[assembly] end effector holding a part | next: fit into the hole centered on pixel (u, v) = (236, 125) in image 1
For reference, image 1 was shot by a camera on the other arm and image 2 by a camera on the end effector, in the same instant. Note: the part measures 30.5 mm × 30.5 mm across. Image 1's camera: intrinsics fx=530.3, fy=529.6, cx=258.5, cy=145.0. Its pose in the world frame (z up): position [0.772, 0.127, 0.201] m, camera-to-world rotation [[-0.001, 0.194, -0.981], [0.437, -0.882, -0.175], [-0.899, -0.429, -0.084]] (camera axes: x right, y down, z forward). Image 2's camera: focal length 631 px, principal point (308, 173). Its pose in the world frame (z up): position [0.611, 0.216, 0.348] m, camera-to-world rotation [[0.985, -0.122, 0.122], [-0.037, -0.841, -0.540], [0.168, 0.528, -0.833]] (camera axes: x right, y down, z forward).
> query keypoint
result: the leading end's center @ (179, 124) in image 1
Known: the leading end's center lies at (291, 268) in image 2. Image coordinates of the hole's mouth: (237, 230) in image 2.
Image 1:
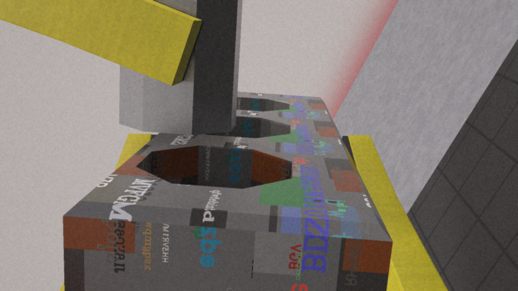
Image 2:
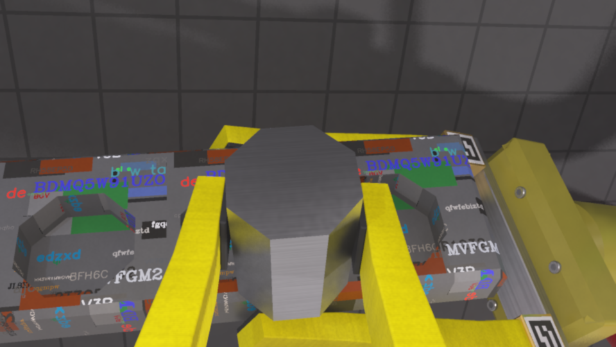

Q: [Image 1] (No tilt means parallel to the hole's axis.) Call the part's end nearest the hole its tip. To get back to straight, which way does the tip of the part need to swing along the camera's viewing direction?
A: Away from the camera
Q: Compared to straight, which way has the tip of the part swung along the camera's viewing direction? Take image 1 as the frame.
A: Toward the camera
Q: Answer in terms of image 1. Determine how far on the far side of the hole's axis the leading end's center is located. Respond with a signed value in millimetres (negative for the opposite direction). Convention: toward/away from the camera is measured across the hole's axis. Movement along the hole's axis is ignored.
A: -12
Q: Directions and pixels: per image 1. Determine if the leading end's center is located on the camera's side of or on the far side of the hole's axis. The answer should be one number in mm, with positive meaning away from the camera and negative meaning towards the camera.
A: -12
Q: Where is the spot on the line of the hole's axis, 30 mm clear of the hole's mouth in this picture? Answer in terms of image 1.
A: (242, 26)
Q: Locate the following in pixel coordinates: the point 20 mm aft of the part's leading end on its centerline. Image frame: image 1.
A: (182, 52)
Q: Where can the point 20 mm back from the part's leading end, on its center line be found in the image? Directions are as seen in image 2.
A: (291, 232)
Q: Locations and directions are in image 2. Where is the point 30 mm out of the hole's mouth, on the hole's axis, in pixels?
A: (233, 171)
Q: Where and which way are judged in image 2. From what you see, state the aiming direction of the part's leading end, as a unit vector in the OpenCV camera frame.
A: [-0.03, 0.58, 0.82]
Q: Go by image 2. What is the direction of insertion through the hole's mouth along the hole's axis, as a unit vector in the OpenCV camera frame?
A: [-0.06, 0.58, 0.81]
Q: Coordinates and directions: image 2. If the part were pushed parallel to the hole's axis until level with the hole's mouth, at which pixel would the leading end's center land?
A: (291, 271)
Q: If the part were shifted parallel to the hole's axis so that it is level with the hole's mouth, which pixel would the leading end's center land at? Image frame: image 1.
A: (179, 131)
